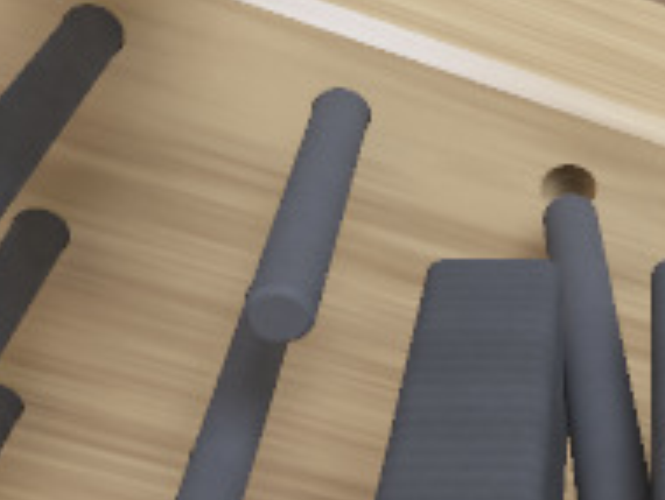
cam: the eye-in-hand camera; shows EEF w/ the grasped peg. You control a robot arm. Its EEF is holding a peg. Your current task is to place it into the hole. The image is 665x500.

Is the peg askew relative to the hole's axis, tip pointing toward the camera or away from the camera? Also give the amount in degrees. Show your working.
Tip at (569, 215)
30 mm back along its center line: (604, 434)
If it were straight, that would be at (575, 453)
The difference has a component of 16.9 px toward the camera
At about 11.1 px/mm, that's 16.9 / 11.1 = 1.5 mm
Its rear end leans asin(1.5 / 30) = 3° that way, so its tip points away from the camera
Answer: away, 3°

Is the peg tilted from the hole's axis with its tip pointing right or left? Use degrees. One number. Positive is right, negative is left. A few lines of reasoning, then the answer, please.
Tip at (569, 215)
30 mm back along its center line: (604, 434)
If it were straight, that would be at (575, 453)
The difference has a component of 29.8 px right
At about 14.62 px/mm, that's 29.8 / 14.62 = 2.0 mm
Its rear end leans asin(2.0 / 30) = 4° that way, so its tip points left
Answer: -4

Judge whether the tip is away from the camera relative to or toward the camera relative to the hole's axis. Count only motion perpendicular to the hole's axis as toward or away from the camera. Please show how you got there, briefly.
Tip at (569, 215), hole at (568, 188)
Gap along the axis ≈ 3.5 mm
Pushed straight in, it lands at (569, 194)
Its miss has a component of 6.2 px away from the camera
Scale that way ≈ 9.29 px/mm
Offset = 6.2 / 9.29 = 0.7 mm
Answer: away

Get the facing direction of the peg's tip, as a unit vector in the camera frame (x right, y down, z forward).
[-0.13, -0.41, 0.90]

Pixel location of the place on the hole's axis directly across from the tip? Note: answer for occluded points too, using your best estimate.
(568, 209)
